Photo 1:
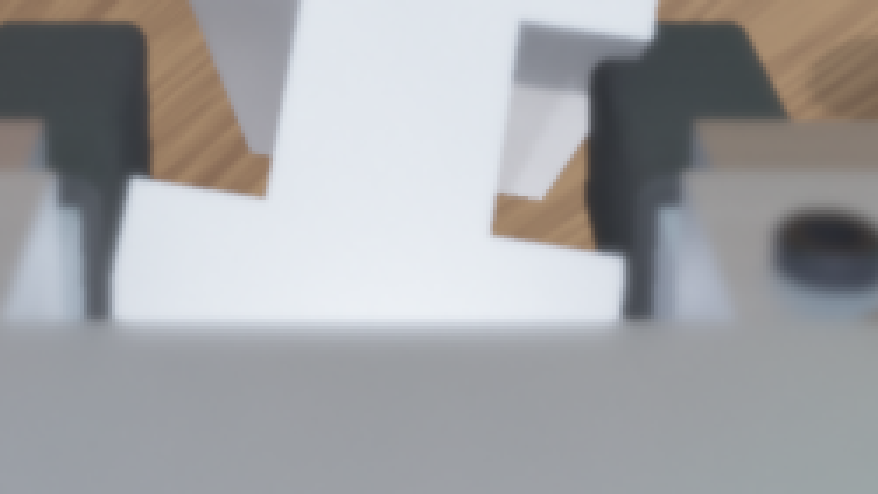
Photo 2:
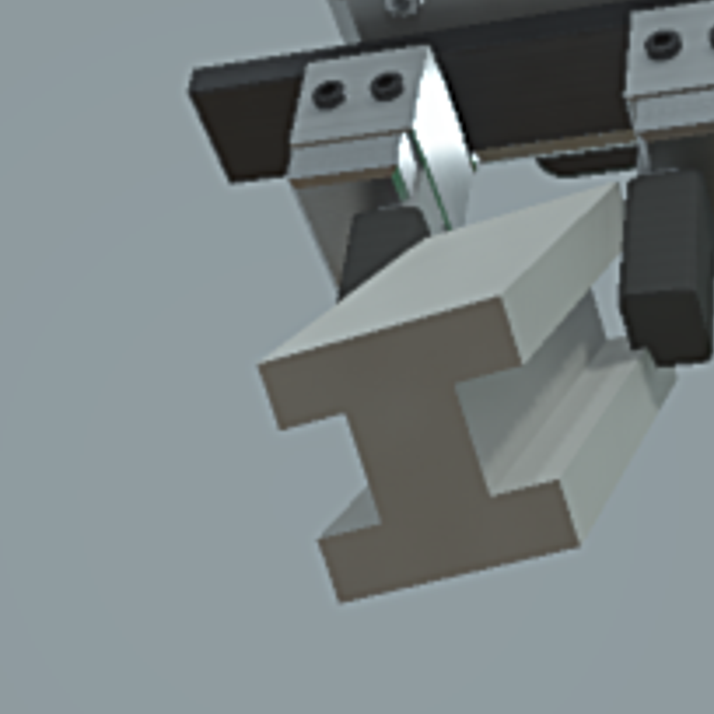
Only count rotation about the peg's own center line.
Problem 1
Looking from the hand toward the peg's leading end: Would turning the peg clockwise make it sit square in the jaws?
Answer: no
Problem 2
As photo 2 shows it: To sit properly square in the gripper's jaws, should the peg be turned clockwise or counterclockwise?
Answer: clockwise
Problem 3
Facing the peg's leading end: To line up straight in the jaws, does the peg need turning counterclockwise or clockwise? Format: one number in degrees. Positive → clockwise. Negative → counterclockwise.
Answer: +9
